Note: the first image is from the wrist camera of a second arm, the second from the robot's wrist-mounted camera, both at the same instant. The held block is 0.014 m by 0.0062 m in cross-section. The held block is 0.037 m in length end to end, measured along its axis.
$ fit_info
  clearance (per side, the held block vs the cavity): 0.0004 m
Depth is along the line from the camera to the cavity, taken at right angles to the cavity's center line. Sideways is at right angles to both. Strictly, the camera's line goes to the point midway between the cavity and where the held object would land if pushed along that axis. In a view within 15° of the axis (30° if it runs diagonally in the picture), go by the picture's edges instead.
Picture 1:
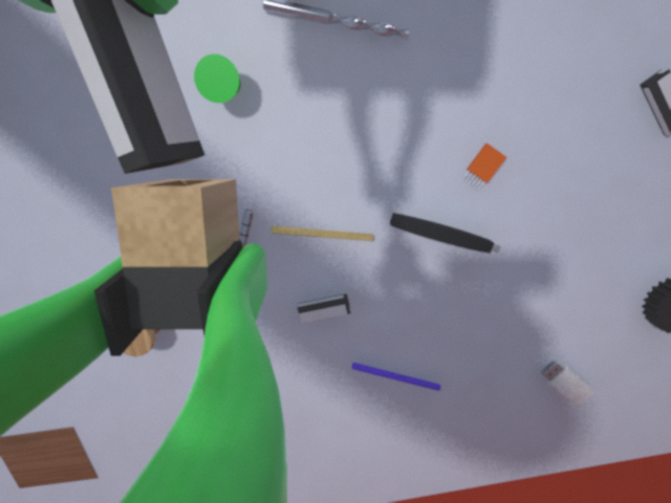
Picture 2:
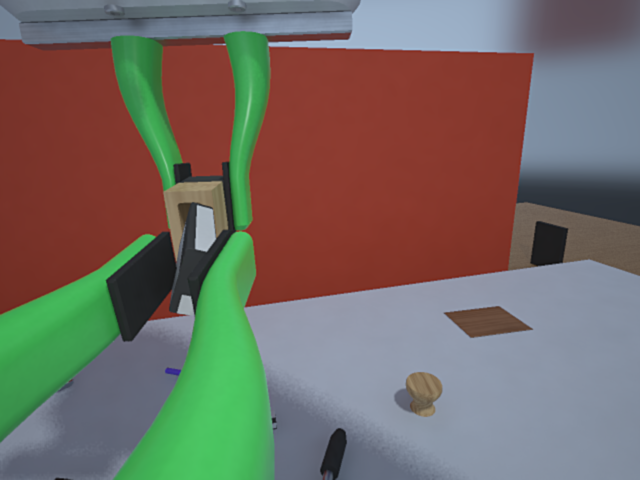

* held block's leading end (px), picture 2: (196, 227)
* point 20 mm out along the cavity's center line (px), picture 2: (167, 252)
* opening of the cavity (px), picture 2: (193, 226)
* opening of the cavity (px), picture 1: (183, 182)
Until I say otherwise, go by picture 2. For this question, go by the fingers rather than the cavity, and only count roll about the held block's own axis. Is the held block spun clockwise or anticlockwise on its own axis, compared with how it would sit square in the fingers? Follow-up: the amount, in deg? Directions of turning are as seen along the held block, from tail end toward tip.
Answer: 23 deg clockwise
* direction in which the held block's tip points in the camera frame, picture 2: [-0.29, -0.33, 0.90]
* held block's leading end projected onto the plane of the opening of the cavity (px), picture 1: (169, 183)
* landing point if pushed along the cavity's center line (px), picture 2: (199, 223)
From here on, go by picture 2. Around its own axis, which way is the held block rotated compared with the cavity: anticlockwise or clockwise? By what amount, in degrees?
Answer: 23 deg clockwise
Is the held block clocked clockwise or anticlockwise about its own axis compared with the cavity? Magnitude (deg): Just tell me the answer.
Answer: 23 deg clockwise
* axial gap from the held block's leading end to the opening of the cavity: 3.3 mm
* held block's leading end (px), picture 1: (167, 164)
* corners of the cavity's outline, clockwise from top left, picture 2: (176, 202), (201, 202), (208, 249), (185, 250)
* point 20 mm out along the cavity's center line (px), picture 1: (171, 63)
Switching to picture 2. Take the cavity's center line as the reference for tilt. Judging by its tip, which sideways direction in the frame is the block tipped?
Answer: Left
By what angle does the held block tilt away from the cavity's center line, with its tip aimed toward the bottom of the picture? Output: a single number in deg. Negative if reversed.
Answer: 1
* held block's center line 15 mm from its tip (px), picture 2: (195, 244)
